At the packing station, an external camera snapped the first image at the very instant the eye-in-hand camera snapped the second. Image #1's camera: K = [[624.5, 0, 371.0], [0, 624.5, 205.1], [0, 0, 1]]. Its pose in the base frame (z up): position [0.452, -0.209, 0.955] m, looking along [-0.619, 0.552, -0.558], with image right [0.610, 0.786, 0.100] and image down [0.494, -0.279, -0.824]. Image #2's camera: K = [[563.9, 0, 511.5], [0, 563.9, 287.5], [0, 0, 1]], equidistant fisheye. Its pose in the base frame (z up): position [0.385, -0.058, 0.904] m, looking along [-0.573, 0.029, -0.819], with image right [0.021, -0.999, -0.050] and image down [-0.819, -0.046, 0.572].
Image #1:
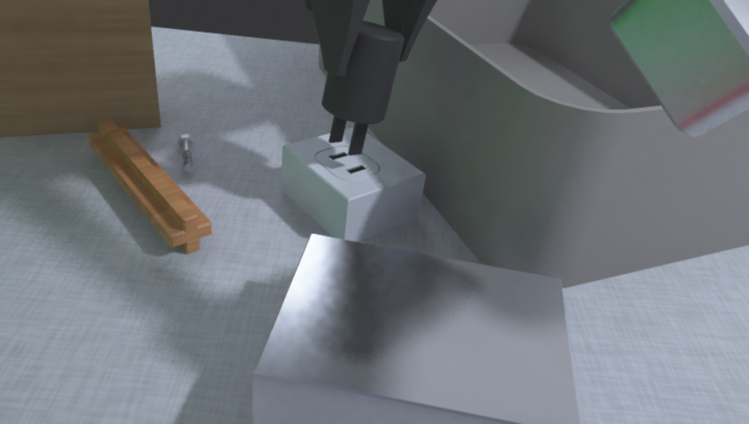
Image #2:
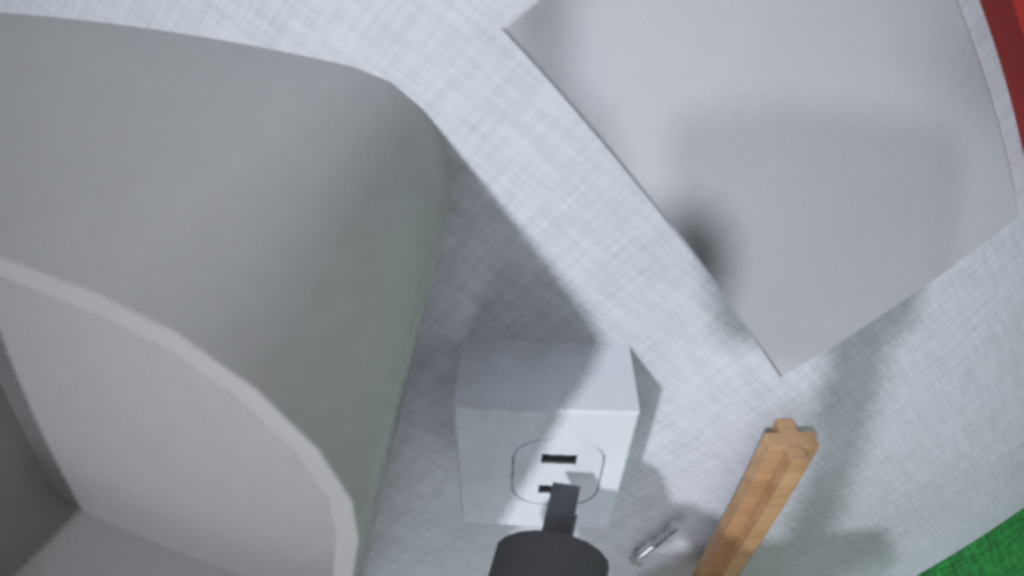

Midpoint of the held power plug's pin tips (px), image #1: (344, 148)
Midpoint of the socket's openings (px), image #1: (347, 162)
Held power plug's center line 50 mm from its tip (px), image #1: (371, 28)
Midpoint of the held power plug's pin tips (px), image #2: (565, 499)
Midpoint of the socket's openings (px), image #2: (556, 474)
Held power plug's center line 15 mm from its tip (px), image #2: (553, 554)
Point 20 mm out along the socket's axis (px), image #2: (556, 545)
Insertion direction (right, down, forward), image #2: [0.05, -0.57, 0.82]
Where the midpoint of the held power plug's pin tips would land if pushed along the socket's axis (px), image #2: (565, 475)
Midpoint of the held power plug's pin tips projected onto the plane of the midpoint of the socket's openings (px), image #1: (343, 163)
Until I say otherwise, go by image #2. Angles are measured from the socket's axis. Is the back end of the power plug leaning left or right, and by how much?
Left, 10.6°
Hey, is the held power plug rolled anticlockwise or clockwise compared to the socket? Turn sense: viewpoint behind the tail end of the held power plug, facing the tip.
Anticlockwise
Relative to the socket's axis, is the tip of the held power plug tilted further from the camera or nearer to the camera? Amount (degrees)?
Nearer, 0.8°
